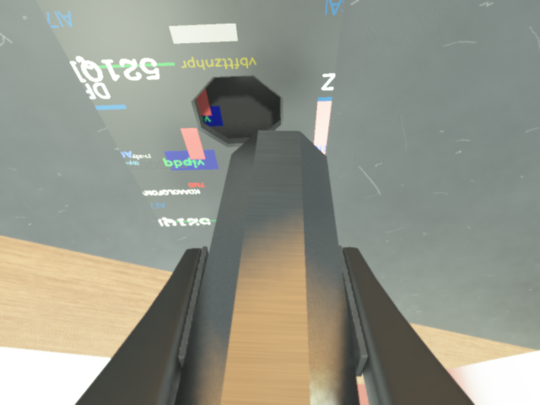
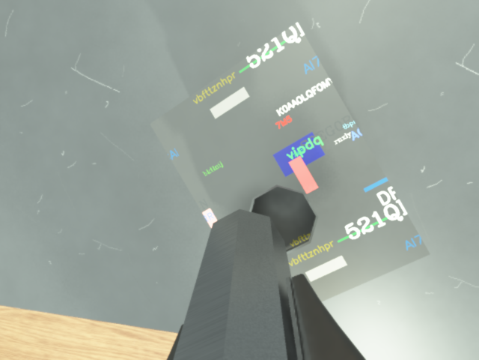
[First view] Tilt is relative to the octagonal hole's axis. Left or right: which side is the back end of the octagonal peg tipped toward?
Left
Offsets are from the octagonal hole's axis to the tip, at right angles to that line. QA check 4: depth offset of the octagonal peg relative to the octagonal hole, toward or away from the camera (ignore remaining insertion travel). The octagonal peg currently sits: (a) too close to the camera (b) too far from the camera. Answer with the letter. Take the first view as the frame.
b
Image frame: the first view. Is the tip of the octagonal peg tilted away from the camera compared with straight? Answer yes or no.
yes
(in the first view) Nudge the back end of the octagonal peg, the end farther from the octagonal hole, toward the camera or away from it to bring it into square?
Away from it
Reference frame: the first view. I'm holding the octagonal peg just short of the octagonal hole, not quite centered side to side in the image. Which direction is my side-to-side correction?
Leftward.
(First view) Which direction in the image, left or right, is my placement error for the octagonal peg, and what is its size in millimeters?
Right, 15.2 mm
